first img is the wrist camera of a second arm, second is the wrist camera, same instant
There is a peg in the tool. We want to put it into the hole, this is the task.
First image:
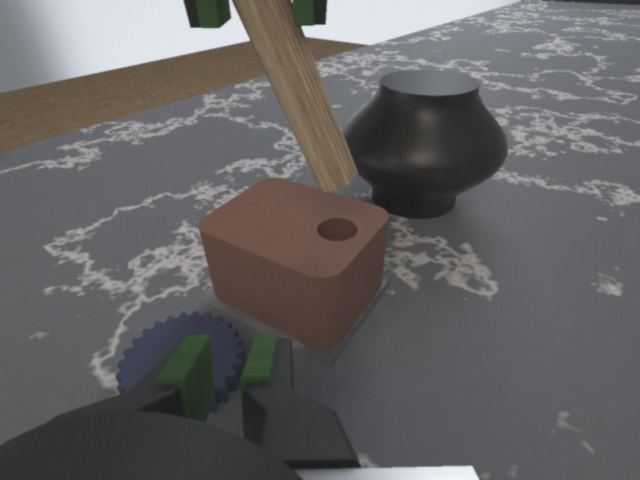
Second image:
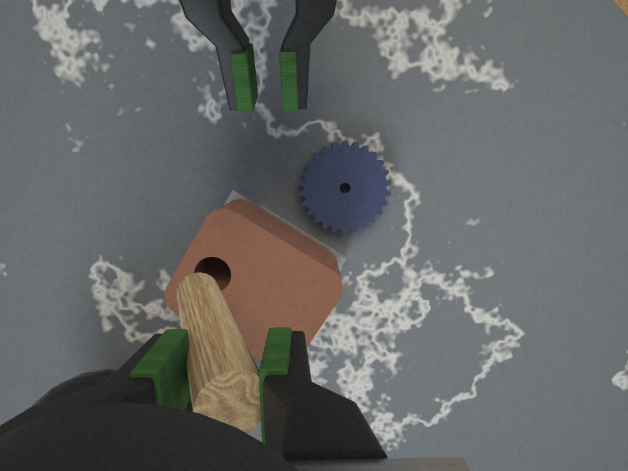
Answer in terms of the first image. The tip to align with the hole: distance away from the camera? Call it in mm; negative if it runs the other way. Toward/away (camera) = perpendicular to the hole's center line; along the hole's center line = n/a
+0.1
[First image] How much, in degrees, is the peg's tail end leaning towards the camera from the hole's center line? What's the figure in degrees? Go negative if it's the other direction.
+1.2
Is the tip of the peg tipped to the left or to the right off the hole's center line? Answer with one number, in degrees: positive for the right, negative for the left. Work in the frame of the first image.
+21.0
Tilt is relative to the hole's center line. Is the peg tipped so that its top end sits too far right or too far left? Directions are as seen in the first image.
left
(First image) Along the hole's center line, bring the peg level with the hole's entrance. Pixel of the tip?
[337, 229]
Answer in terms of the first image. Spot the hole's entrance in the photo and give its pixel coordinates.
[337, 229]
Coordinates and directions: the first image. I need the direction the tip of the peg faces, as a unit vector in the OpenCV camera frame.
[0.38, 0.74, 0.55]
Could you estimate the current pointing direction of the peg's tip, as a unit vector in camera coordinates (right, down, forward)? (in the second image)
[-0.37, -0.18, 0.91]
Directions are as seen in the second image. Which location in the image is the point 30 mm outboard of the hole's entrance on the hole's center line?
[195, 295]
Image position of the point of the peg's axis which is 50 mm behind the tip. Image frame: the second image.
[212, 340]
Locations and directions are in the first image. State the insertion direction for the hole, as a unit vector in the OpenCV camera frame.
[0.02, 0.81, 0.59]
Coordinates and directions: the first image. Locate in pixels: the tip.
[337, 179]
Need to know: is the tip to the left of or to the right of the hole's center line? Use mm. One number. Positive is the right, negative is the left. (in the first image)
+0.1
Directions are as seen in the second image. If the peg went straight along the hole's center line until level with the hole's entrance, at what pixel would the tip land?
[212, 274]
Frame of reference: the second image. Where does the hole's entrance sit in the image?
[212, 274]
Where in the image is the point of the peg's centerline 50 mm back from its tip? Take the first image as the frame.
[287, 62]
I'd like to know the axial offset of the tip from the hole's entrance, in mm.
25.7 mm
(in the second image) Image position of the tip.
[198, 292]
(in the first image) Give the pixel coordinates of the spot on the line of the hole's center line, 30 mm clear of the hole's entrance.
[337, 170]
